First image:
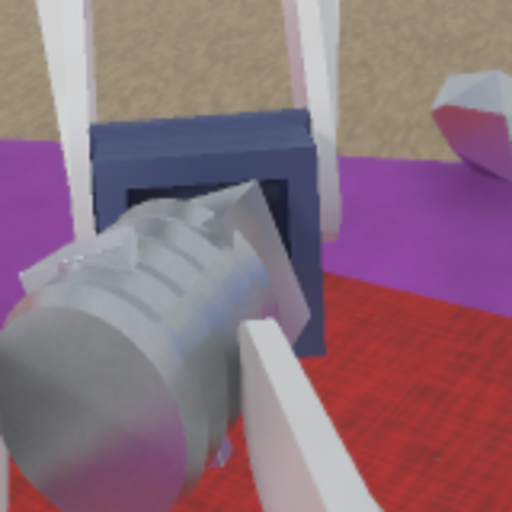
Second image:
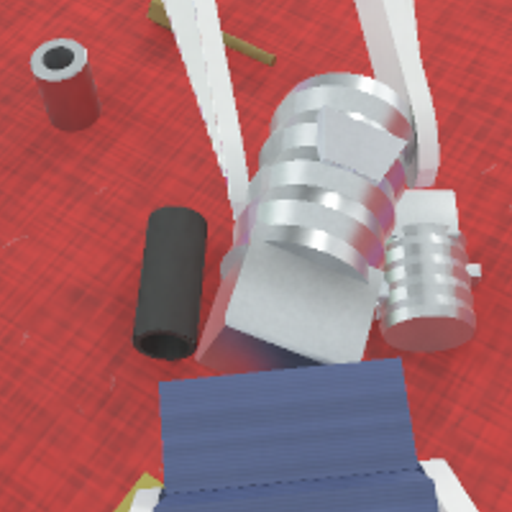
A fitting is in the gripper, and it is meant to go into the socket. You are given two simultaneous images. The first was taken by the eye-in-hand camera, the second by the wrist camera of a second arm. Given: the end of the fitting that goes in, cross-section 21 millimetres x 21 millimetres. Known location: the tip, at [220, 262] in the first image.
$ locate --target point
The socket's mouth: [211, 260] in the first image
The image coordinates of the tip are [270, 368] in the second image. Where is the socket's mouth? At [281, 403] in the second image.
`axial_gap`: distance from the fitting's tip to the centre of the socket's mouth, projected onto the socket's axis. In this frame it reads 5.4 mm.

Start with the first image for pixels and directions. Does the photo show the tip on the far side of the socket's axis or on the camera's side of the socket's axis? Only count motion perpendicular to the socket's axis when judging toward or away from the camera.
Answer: camera's side
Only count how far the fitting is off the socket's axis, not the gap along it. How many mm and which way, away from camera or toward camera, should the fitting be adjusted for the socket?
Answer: 1.3 mm away from the camera.
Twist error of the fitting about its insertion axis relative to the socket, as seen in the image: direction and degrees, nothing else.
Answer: counterclockwise 19°
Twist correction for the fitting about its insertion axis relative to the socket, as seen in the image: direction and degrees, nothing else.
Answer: clockwise 19°
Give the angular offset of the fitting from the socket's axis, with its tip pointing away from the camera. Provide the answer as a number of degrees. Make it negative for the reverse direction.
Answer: -1
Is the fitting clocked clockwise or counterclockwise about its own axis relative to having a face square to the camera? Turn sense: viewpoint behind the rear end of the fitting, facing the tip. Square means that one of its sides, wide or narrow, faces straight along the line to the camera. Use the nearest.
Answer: clockwise
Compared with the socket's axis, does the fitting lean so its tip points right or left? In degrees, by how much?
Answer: right, 22°
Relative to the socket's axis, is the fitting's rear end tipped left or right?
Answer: left
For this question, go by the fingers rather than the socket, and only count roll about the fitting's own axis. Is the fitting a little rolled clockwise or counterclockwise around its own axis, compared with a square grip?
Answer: counterclockwise
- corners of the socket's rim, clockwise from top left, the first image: [125, 189], [287, 178], [294, 330], [137, 339]
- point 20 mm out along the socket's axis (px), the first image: [218, 308]
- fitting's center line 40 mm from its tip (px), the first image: [110, 390]
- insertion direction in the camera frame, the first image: [0.05, -0.23, 0.97]
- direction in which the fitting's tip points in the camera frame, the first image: [0.41, -0.28, 0.87]
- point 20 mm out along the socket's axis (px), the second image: [269, 284]
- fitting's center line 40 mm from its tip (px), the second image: [335, 157]
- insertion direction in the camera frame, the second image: [0.09, 0.93, -0.35]
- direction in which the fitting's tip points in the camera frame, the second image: [-0.29, 0.88, -0.37]
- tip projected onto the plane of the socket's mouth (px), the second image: [273, 401]
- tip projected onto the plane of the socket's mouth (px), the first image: [218, 251]
